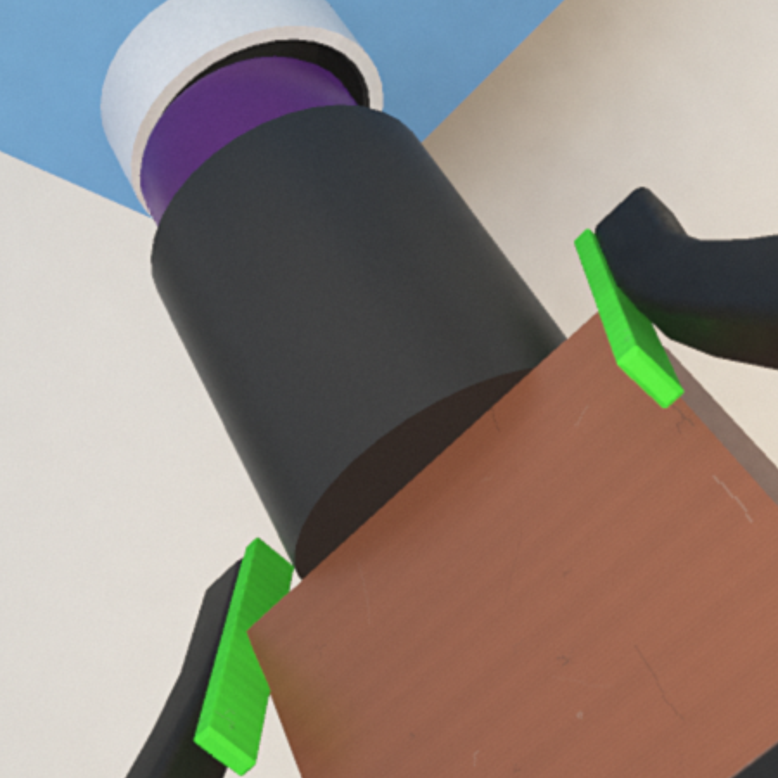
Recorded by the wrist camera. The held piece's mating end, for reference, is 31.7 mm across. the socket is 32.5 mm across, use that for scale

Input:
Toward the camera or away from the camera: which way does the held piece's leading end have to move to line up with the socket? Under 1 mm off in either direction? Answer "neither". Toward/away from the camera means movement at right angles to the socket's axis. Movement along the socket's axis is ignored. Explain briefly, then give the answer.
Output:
Tip at (246, 147), socket at (262, 140)
Gap along the axis ≈ 1.4 mm
Pushed straight in, it lands at (242, 140)
Its miss has a component of 9.5 px toward the camera
Scale that way ≈ 5.01 px/mm
Offset = 9.5 / 5.01 = 1.9 mm
Final answer: away
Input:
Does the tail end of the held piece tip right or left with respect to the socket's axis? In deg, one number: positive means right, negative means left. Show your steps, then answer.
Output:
Tip at (246, 147)
50 mm back along its center line: (413, 417)
If it were straight, that would be at (413, 417)
The difference has a component of 0.0 px right
At about 8.7 px/mm, that's 0.0 / 8.7 = 0.0 mm
Its tail end leans asin(0.0 / 50) = 0° that way
Final answer: 0
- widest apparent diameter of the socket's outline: 231 px
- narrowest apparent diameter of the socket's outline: 161 px
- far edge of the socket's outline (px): (301, 203)
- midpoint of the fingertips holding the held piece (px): (427, 410)
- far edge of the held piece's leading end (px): (284, 206)
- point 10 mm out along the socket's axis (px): (291, 185)
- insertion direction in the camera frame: [-0.46, -0.68, 0.57]
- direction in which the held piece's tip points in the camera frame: [-0.46, -0.68, 0.57]
